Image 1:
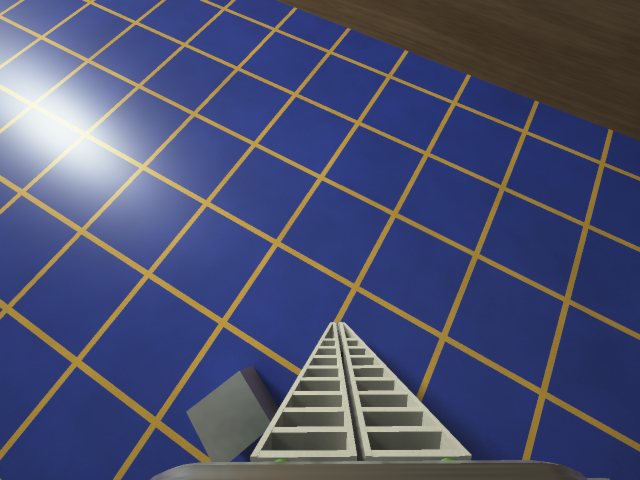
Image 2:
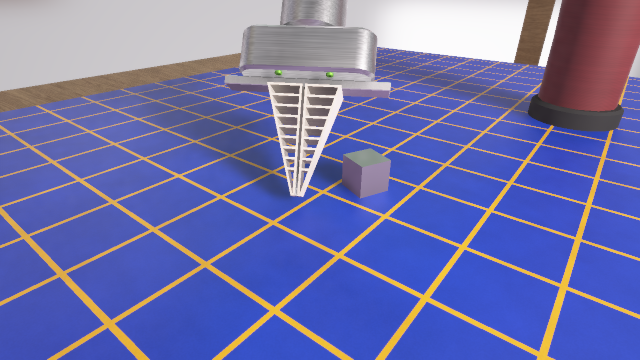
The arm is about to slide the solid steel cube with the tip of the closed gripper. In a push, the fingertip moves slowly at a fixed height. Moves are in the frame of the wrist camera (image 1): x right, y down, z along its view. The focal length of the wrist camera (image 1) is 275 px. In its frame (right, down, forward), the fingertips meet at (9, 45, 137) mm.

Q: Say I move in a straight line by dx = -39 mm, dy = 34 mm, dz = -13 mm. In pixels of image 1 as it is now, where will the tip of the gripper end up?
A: (252, 415)

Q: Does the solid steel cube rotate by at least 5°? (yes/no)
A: yes

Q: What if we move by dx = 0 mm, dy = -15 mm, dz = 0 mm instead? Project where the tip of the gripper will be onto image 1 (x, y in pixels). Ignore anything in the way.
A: (337, 299)

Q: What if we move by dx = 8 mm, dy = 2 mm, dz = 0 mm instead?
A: (353, 334)

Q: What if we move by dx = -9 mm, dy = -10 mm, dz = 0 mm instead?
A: (319, 309)

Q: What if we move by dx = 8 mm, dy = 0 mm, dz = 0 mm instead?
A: (353, 329)
